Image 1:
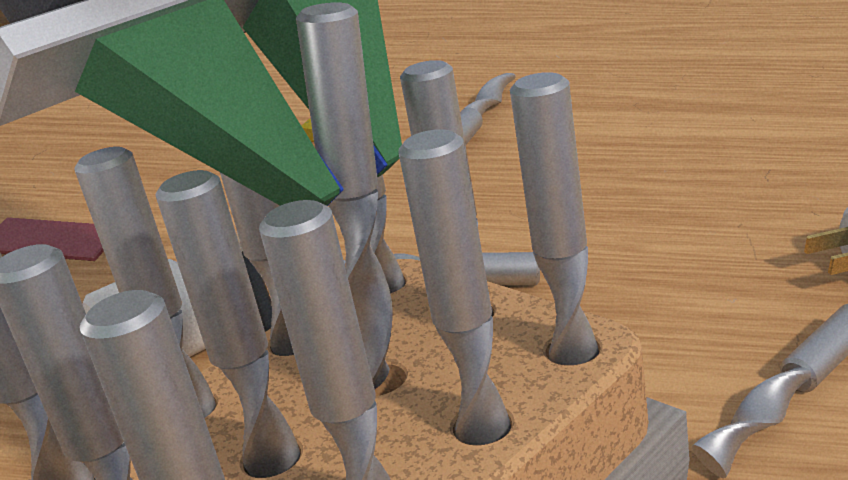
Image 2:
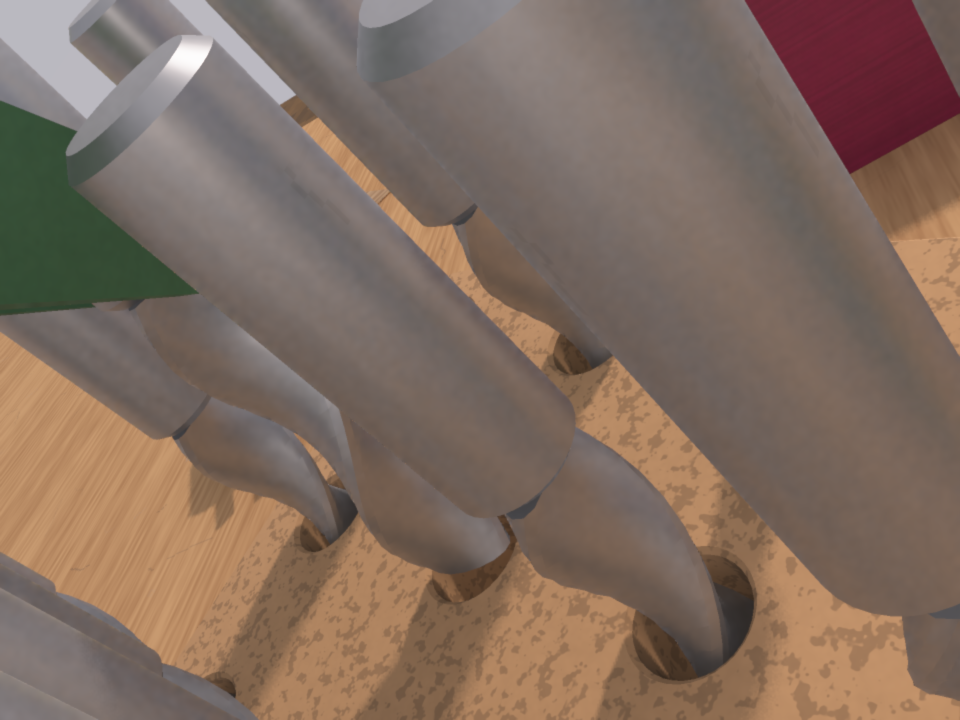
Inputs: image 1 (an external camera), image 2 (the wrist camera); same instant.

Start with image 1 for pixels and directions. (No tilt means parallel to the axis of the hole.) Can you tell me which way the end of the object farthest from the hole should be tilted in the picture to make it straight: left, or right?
Left
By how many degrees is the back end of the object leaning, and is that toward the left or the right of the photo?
4.9°, toward the right.
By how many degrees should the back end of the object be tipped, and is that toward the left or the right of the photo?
4.9°, toward the left.
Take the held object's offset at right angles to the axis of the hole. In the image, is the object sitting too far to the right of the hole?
No
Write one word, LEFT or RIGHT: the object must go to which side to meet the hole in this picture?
RIGHT
